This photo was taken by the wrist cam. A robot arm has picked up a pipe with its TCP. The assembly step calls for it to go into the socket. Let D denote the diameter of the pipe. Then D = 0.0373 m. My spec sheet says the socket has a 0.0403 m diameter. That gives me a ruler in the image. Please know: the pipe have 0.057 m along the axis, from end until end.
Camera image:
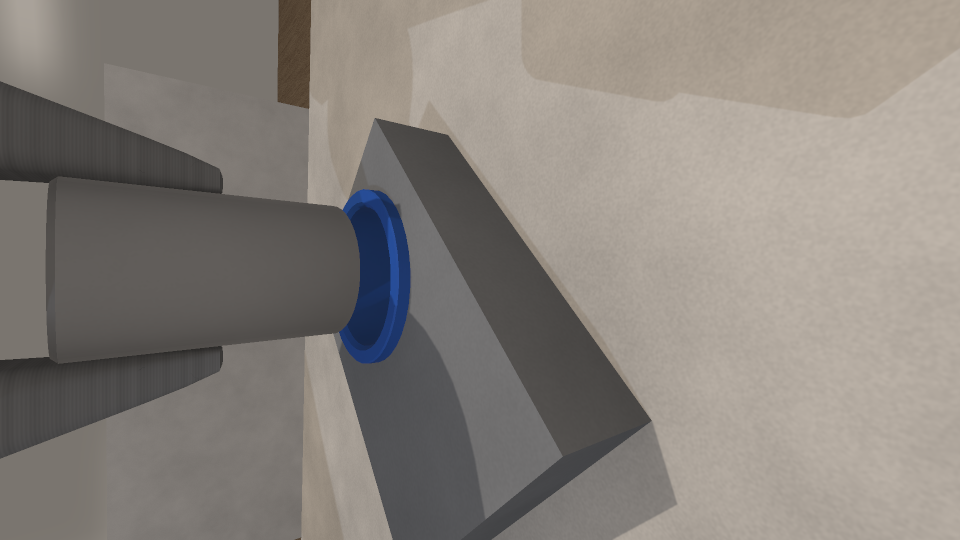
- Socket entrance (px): (358, 276)
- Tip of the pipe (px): (329, 269)
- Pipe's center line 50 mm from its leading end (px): (99, 270)
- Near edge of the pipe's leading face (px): (360, 269)
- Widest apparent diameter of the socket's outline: 139 px
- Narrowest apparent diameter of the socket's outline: 53 px
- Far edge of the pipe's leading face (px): (304, 270)
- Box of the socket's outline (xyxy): [335, 206, 388, 346]
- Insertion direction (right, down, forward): [0.79, 0.00, 0.61]
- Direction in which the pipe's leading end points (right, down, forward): [0.72, 0.00, 0.69]
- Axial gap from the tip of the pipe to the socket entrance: 6.3 mm
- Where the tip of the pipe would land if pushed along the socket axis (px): (350, 269)

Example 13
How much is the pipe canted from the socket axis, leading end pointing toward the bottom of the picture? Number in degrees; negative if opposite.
0

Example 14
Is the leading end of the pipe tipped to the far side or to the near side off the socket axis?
Far side

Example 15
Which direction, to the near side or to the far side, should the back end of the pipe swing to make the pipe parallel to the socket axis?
Far side

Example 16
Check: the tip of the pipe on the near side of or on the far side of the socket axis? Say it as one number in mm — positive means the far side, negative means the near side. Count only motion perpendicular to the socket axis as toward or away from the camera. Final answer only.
6.3
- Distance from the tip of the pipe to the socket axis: 6.6 mm
